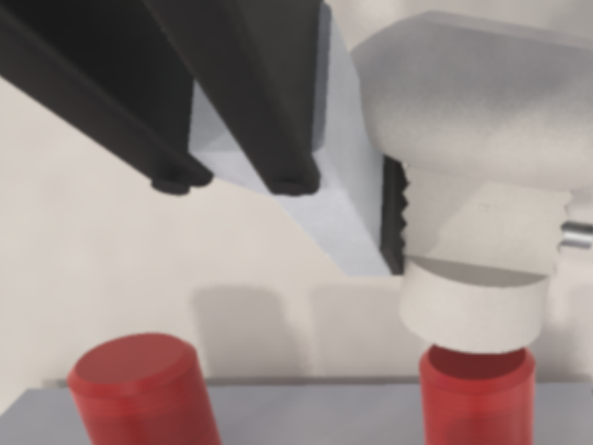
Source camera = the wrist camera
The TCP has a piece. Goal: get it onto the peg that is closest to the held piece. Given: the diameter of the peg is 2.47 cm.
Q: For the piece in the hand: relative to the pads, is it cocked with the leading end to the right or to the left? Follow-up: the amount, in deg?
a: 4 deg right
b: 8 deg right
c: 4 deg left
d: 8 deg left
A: d
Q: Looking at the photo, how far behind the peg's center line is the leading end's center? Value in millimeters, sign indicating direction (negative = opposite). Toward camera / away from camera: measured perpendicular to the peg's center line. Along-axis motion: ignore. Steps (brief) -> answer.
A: Leading end at (470, 317), peg at (477, 353)
Gap along the axis ≈ 6.3 mm
Pushed straight on, it lands at (471, 342)
Its miss has a component of 10.9 px away from the viewer
Scale that way ≈ 2.36 px/mm
Offset = 10.9 / 2.36 = 4.6 mm
Answer: 4.6
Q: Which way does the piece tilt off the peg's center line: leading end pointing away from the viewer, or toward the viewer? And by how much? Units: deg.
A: 0 deg
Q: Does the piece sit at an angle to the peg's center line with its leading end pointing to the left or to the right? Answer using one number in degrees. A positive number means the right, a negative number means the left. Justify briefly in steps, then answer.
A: Leading end at (470, 317)
50 mm back along its center line: (506, 64)
If it were straight, that would be at (463, 60)
The difference has a component of 42.2 px to the right
At about 5.76 px/mm, that's 42.2 / 5.76 = 7.3 mm
Its tail end leans asin(7.3 / 50) = 8° that way, so its leading end points to the left
Answer: -8
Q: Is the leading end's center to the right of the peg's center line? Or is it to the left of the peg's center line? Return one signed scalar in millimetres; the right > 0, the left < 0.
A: -1.1
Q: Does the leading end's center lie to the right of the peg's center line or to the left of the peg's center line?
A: Left
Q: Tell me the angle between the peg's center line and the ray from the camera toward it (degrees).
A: 59 deg
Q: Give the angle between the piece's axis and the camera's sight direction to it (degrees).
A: 63 deg
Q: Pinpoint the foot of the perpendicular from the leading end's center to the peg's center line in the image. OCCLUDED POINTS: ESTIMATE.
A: (476, 327)
